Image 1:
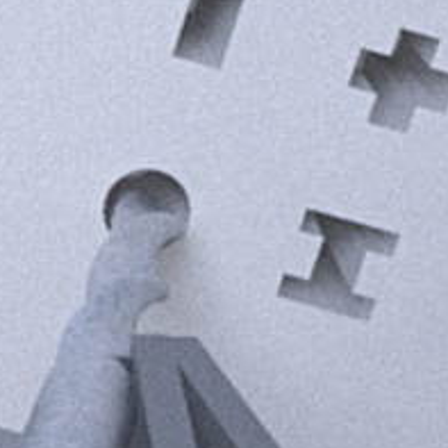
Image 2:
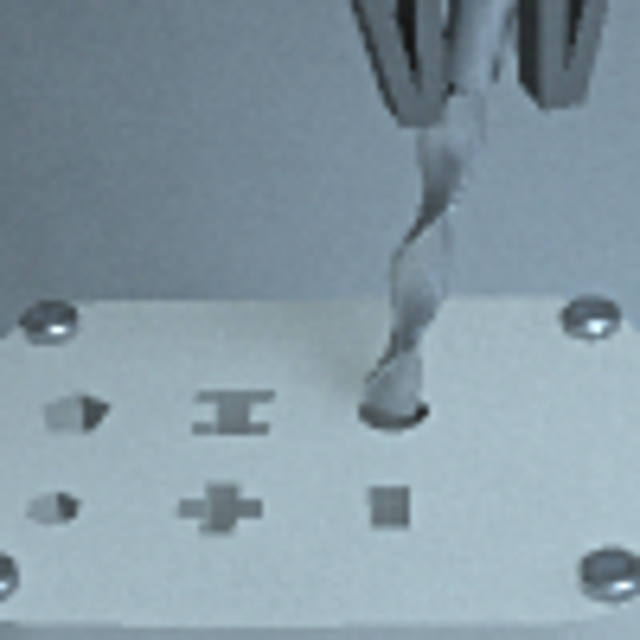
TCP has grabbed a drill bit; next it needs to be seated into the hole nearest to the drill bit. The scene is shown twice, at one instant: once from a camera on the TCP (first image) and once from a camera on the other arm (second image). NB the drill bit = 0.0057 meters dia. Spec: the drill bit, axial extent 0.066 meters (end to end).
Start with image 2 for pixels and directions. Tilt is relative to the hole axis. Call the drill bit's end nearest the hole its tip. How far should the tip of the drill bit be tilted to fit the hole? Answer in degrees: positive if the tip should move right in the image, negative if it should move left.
+12.4°
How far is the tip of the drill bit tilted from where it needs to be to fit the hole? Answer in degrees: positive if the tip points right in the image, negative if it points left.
-12.4°
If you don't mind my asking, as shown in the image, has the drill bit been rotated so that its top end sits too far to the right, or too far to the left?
Its top end sits 12.4° too far to the right.
